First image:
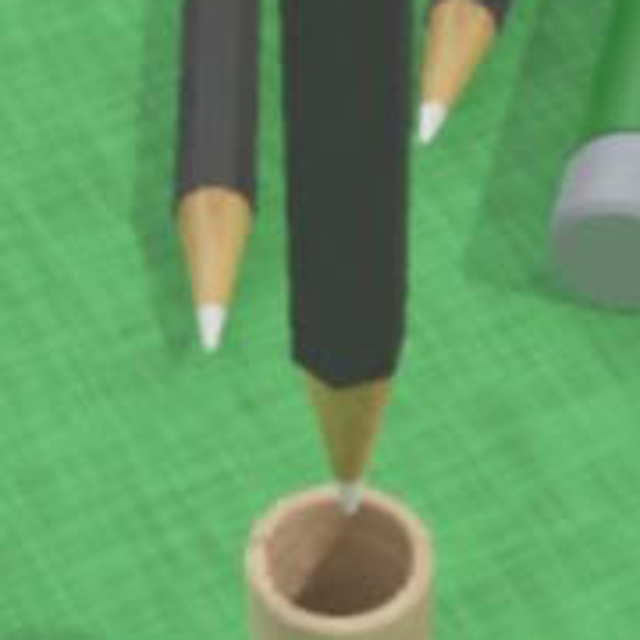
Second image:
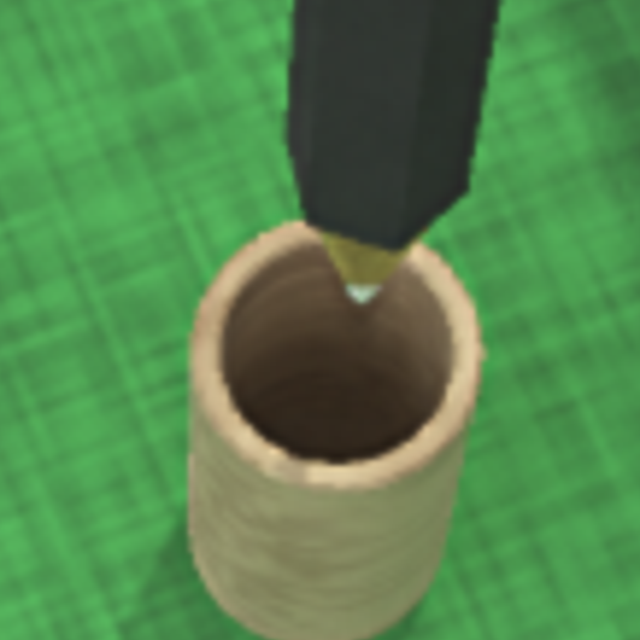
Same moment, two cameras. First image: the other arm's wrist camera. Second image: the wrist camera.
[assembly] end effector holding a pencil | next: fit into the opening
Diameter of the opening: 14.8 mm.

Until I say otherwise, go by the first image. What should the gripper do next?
It's lined up and straight, so slide it straight in.
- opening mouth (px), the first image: [339, 555]
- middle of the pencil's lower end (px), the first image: [349, 509]
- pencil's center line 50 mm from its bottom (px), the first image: [347, 114]
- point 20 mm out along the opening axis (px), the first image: [337, 422]
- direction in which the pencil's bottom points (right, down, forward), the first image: [0.04, 0.58, 0.82]
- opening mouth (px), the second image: [337, 351]
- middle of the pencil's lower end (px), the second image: [361, 293]
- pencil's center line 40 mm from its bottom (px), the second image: [388, 55]
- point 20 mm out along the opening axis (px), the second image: [349, 248]
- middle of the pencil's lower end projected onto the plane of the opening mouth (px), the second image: [355, 336]
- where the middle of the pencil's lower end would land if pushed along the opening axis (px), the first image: [350, 564]
